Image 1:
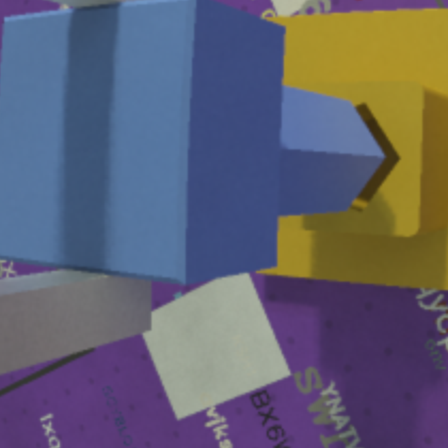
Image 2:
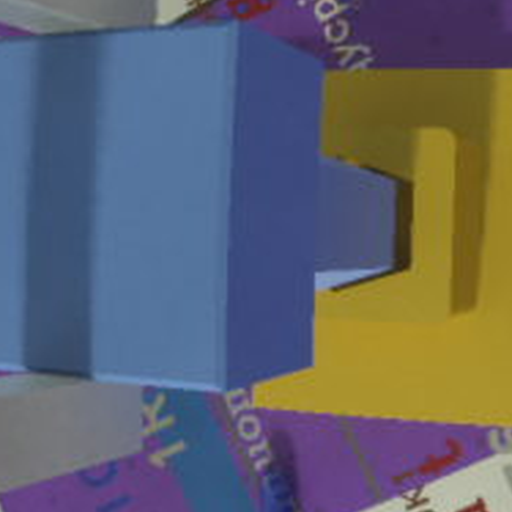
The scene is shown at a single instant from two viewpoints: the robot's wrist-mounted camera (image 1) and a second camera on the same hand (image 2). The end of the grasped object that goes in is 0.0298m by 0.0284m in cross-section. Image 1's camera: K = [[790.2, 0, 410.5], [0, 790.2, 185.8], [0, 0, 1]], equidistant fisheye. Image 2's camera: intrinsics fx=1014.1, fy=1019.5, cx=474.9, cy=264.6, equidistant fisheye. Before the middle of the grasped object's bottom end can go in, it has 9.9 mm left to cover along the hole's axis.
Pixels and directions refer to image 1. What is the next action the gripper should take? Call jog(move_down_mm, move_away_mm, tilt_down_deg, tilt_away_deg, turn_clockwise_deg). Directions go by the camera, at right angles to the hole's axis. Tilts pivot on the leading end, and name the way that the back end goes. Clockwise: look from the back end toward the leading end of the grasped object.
jog(0.1, 0.4, 0, 0, 0)
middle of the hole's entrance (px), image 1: (347, 156)
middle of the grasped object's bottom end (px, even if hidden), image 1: (333, 155)
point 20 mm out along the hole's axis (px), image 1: (315, 154)
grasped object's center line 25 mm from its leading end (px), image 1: (290, 152)
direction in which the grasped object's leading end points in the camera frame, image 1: [0.33, 0.00, 0.94]
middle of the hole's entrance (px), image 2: (355, 224)
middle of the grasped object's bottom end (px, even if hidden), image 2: (339, 223)
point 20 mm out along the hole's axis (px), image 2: (325, 221)
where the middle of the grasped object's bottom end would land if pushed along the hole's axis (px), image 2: (354, 224)
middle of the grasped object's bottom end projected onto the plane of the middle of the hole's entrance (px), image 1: (348, 156)
